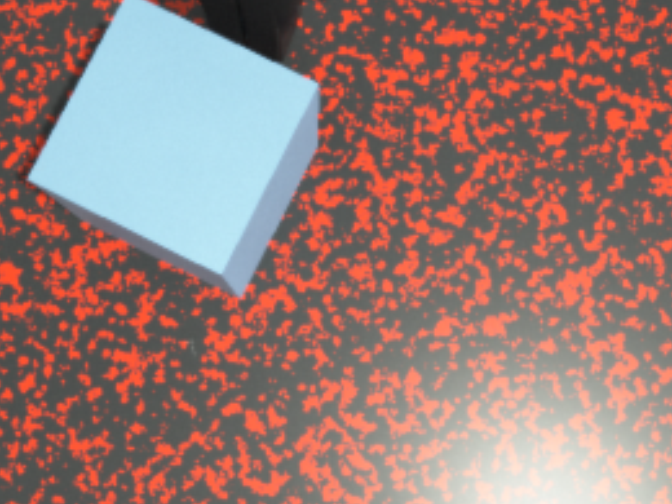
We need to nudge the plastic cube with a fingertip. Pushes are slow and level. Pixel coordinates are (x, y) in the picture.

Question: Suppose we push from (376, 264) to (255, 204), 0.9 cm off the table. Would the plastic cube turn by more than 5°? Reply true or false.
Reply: false
